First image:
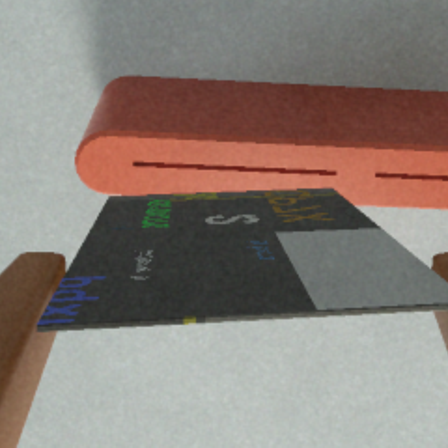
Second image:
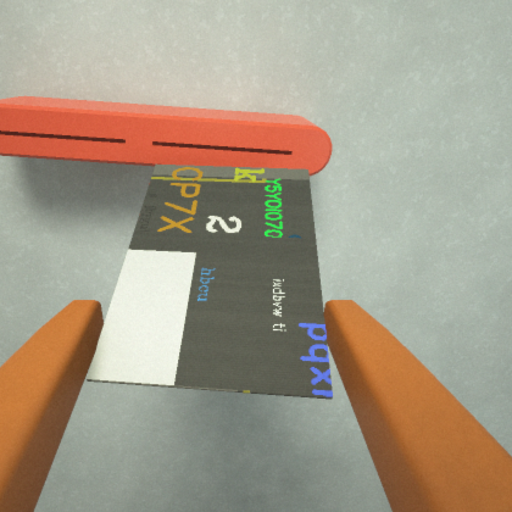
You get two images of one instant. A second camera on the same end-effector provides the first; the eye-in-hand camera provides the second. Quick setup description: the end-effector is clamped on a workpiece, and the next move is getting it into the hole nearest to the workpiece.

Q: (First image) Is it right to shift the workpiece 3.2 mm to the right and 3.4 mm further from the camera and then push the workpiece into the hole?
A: No. Swing the workpiece's back end 4° to the left and 21° further from the camera, pivoting on its tip. Roll it 4° clockwise, as seen from its back end. Then make that move, and slide it straight in.
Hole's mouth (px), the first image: (235, 168)
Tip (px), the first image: (222, 193)
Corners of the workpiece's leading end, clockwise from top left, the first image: (115, 195), (326, 187), (327, 191), (115, 199)
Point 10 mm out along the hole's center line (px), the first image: (235, 188)
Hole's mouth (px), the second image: (222, 148)
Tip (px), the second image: (231, 167)
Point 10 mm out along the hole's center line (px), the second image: (222, 152)
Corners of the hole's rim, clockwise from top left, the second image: (154, 141), (290, 150), (289, 154), (154, 145)
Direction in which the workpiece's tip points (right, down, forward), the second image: [0.09, -0.76, 0.65]
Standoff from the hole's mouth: 18.3 mm
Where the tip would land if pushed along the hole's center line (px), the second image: (230, 157)
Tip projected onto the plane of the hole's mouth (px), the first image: (223, 156)
